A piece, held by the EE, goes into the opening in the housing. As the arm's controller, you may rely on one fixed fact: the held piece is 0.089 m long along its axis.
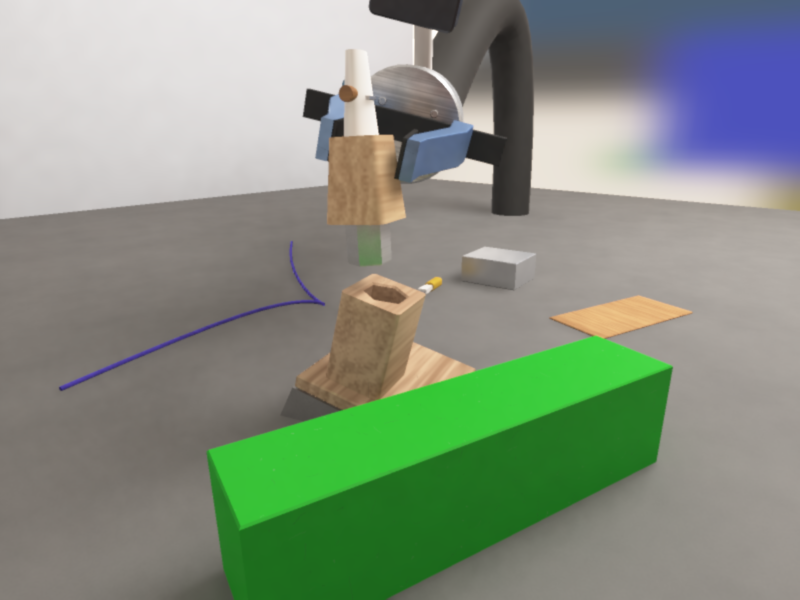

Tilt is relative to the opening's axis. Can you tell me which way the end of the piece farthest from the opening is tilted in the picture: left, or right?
Left
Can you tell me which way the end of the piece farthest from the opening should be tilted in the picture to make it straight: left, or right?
Right
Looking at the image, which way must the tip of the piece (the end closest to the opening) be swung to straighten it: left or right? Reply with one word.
left
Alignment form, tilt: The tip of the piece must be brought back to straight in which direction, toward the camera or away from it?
The tip must be brought back 8.5° away from the camera.
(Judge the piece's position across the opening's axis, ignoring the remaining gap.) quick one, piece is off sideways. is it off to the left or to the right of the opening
to the left
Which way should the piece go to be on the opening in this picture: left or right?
right
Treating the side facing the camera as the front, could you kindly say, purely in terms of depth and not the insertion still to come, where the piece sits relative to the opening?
Behind it
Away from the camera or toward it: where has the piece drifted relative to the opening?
Away from it
